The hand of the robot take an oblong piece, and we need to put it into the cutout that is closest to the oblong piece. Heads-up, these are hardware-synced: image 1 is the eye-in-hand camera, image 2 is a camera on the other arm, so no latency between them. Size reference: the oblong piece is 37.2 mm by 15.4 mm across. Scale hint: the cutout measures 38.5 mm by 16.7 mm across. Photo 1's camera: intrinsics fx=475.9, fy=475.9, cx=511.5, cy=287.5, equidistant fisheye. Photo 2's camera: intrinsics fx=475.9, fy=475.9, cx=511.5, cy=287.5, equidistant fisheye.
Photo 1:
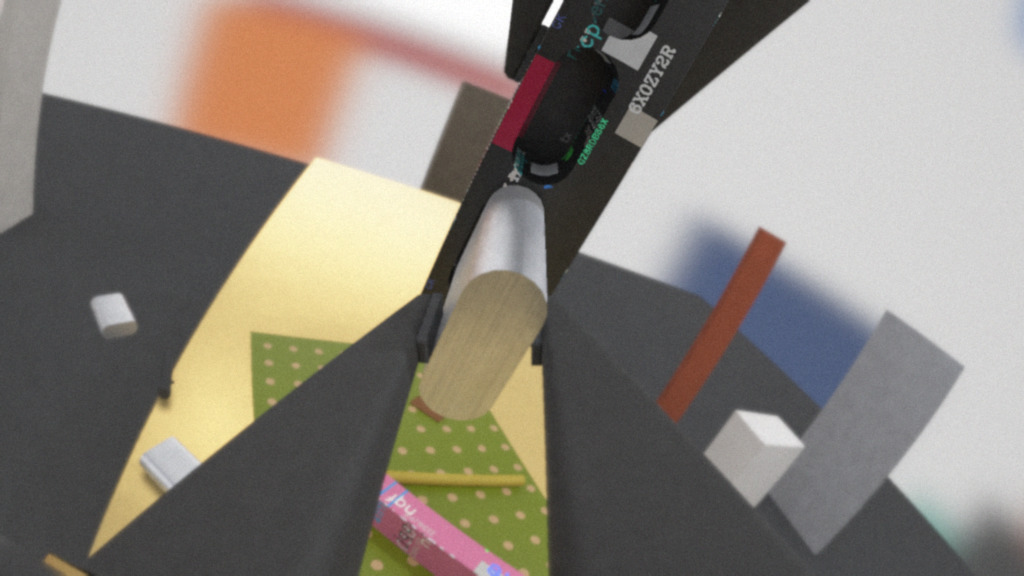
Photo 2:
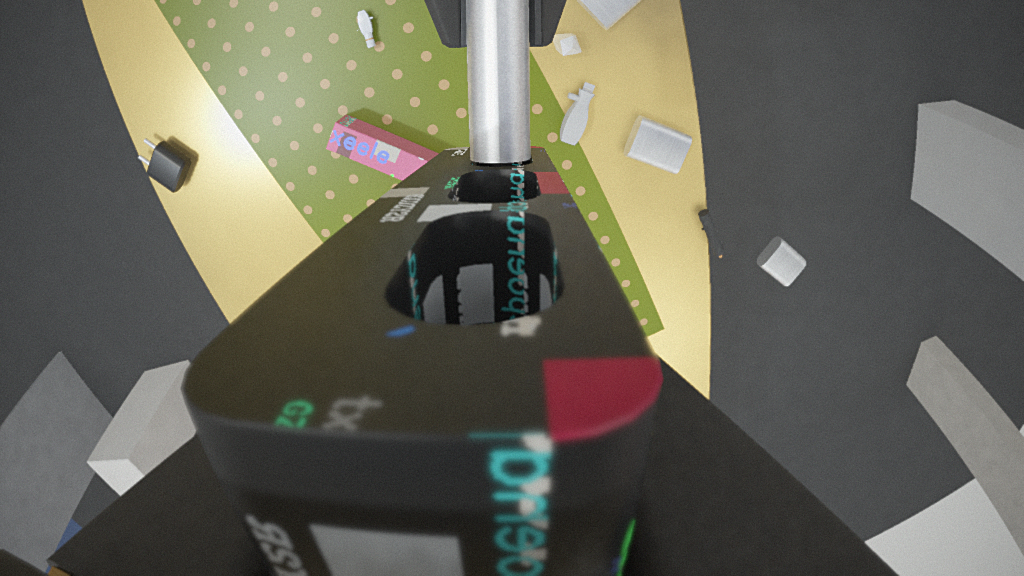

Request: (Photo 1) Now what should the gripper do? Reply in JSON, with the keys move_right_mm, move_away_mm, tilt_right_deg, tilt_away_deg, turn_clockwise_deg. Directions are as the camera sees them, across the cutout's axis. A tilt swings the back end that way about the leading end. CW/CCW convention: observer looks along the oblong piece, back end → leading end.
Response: {"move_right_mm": -1.2, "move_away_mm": 3.5, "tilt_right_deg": 0, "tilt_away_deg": 2, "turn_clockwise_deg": 1}

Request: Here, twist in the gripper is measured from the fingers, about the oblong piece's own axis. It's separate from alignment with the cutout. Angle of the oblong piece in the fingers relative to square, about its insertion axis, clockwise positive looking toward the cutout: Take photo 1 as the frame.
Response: +25°

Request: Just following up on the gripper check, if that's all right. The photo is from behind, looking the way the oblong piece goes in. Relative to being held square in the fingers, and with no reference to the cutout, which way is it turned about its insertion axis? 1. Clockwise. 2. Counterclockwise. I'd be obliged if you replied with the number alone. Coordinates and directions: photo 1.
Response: 1

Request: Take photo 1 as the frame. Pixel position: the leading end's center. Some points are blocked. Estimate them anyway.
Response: (497, 246)

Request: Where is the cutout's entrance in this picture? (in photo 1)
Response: (491, 253)

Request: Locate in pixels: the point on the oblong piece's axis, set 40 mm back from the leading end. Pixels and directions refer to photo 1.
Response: (482, 328)

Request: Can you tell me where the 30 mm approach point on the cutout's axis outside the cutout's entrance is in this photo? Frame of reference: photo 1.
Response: (478, 312)

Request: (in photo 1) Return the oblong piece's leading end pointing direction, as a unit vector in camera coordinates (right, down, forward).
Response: [0.05, -0.48, 0.87]

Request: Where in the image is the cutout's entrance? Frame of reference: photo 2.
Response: (502, 157)

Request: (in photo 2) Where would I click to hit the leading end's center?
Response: (501, 152)

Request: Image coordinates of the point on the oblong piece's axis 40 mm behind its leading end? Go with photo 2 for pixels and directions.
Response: (498, 10)

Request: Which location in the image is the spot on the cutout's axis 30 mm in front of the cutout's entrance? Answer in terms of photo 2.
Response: (500, 54)

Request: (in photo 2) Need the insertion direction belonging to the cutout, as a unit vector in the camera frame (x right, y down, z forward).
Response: [0.02, 0.92, 0.38]

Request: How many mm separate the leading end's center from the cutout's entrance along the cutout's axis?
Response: 2.0 mm

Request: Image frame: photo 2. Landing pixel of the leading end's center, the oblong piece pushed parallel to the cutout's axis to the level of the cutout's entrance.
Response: (501, 159)

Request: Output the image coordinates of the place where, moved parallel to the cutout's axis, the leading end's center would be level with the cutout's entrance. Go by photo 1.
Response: (498, 243)

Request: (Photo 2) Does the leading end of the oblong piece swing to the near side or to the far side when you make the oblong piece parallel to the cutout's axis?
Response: near side

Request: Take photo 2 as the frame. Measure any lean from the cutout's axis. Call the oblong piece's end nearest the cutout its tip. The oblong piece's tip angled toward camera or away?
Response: away
